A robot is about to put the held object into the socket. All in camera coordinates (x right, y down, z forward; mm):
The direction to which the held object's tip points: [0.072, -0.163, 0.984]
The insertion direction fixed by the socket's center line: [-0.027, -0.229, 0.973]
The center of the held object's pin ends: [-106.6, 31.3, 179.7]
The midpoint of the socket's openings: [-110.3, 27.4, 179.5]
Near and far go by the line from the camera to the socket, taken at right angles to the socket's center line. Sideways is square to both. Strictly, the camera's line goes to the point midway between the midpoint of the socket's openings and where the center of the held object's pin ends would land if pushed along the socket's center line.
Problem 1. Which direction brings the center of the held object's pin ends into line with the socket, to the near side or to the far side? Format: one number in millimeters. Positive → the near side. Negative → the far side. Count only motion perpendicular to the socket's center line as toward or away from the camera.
-1
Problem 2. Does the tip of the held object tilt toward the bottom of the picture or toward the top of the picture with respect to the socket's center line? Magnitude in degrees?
down, 6 deg
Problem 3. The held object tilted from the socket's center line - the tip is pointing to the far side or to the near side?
near side
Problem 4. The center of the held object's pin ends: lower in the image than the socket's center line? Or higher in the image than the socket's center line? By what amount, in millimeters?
lower, 5 mm
